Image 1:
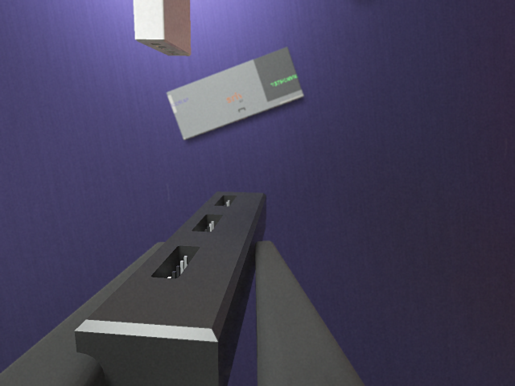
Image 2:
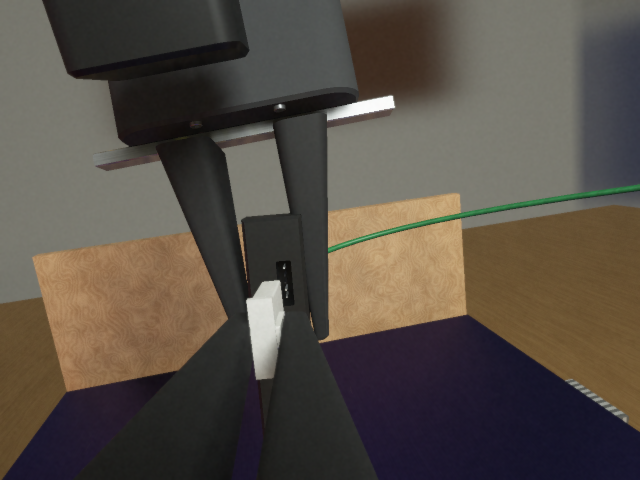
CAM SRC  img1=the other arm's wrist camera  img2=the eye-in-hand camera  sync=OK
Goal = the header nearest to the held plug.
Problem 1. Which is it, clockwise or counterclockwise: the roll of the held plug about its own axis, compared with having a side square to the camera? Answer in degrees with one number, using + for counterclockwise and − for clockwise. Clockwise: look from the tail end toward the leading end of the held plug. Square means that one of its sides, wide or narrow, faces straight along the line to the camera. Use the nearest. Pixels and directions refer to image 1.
-18

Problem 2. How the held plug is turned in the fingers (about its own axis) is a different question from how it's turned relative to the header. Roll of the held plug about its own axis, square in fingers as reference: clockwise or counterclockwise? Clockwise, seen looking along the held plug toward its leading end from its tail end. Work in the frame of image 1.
Counterclockwise

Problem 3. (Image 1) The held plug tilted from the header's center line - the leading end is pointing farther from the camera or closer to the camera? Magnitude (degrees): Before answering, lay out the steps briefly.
If it were straight, the held plug would be seen about 100° from end-on
It's seen about 98° from end-on
Its tail end leans 100 - 98 = 2° closer to the camera, so its leading end points farther from the camera
Final answer: 2° farther

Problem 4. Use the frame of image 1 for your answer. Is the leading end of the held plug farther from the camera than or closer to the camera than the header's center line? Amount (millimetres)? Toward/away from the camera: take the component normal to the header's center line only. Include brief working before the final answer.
Image 1: leading end at (166, 49), header at (177, 260)
Image 2: leading end at (274, 310), header at (285, 283)
Let g be the gap along the axis, d the offset away from image 1's camera, and s the offset to the right in image 1
s ≈ -0.7 mm
In image 1 it looks 41.5 mm out along the axis: 0.92 g + 0.39 d = 41.5
In image 2 it looks 8.4 mm out along the axis: 0.24 g + 0.77 d + 0.59 s = 8.4
Solving: g = 46.4 mm, d = -3.0 mm
Final answer: 3.0 mm closer

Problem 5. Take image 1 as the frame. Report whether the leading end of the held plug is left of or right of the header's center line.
Left
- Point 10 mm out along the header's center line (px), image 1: (176, 219)
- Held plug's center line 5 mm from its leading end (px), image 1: (165, 22)
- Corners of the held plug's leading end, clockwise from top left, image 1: (134, 40), (165, 41), (191, 56), (167, 56)
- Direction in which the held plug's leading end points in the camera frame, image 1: [-0.03, 0.97, 0.23]
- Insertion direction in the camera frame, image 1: [-0.01, 0.98, 0.20]
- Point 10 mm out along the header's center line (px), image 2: (283, 289)
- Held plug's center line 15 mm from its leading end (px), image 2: (268, 326)
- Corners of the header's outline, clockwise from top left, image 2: (275, 261), (290, 260), (294, 305), (279, 306)
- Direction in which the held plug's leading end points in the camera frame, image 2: [0.01, -0.10, 0.99]
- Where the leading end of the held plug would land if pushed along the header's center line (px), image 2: (283, 276)
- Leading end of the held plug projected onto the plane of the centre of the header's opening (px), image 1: (175, 265)
